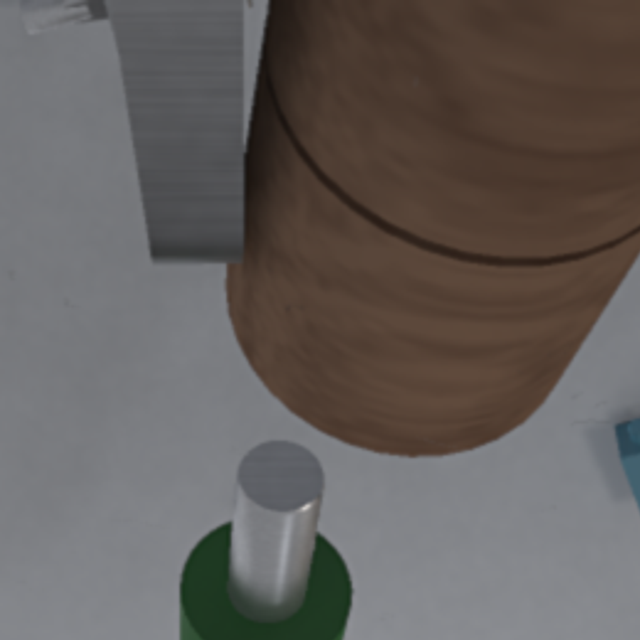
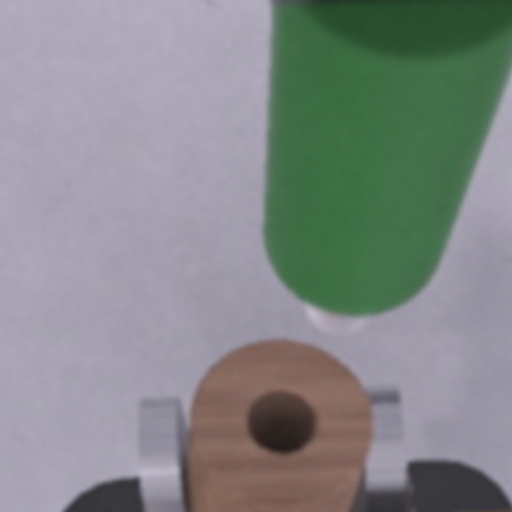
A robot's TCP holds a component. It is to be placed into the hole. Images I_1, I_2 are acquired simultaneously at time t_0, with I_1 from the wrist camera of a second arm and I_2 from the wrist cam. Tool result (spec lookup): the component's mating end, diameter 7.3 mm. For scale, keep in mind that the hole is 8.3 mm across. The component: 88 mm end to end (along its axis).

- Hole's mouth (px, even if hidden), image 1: (401, 299)
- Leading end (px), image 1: (281, 475)
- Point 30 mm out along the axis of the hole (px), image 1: (322, 506)
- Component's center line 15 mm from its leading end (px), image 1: (269, 570)
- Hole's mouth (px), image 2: (282, 420)
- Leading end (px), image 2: (339, 301)
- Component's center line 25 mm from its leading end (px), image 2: (360, 199)
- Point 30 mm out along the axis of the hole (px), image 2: (305, 299)
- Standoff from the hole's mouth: 27 mm
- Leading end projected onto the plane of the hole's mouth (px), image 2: (313, 410)
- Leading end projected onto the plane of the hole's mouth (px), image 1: (339, 278)

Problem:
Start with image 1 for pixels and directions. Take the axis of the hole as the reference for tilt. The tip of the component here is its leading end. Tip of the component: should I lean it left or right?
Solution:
Right.

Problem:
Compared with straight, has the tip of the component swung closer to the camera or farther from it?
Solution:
farther

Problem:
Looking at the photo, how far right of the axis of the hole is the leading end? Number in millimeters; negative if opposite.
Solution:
-4
